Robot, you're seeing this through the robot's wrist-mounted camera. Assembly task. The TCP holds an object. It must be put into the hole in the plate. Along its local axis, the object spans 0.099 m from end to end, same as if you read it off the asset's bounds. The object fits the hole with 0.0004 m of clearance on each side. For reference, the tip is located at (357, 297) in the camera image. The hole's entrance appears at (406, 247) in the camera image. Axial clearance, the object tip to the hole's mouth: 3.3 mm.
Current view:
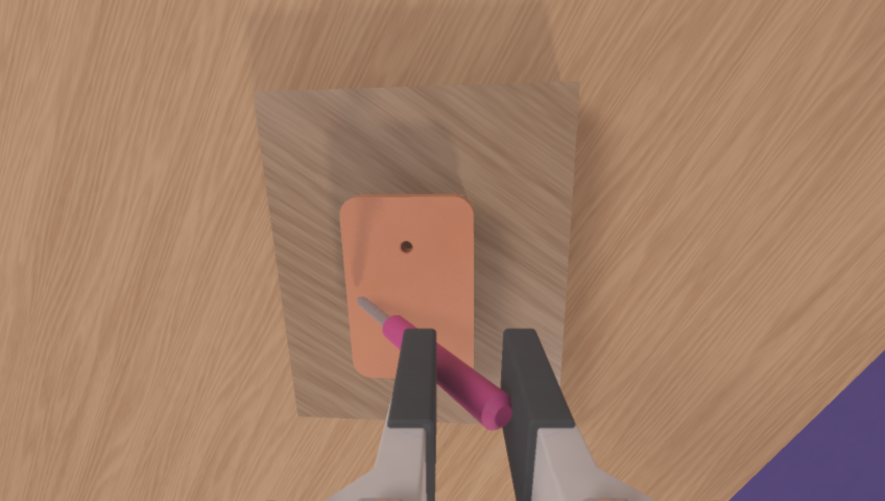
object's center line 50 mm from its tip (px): (407, 338)
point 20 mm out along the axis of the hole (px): (396, 262)
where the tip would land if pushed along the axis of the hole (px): (359, 294)

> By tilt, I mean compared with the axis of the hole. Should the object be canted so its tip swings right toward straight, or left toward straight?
Right

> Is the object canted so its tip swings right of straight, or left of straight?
Left

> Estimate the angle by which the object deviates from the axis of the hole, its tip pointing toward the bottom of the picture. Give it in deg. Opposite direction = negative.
4.5

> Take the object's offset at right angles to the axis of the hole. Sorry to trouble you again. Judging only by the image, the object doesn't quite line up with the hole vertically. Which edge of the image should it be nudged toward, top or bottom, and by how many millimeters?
Top, 21.7 mm

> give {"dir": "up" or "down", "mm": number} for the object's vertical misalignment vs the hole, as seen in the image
{"dir": "down", "mm": 21.7}
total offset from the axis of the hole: 30.0 mm
